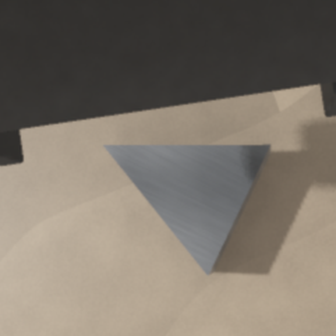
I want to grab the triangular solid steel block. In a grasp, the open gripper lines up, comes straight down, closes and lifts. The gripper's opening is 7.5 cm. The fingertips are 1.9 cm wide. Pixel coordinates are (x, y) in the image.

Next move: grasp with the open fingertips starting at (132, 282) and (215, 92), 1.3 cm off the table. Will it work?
Yes.
